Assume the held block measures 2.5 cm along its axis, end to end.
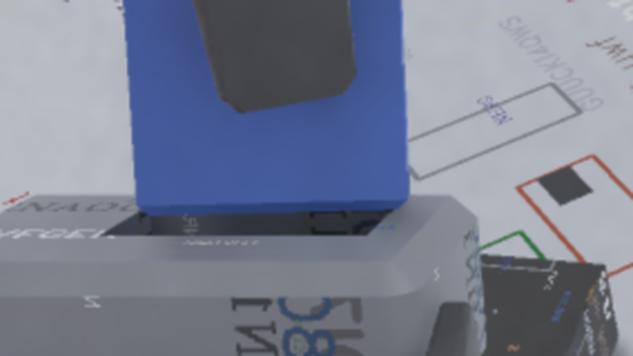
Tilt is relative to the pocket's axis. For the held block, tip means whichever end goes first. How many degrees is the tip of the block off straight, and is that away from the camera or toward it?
9°, toward the camera
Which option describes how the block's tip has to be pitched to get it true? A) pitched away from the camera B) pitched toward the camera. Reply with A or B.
A
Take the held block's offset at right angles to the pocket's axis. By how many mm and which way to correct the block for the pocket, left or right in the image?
2.5 mm left
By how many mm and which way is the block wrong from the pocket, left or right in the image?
2.5 mm right
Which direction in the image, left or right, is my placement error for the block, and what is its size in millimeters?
Right, 2.5 mm
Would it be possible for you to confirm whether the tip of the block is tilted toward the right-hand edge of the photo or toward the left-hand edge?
It is tilted toward the left-hand edge.
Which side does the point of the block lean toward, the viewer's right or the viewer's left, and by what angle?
The viewer's left, 3°
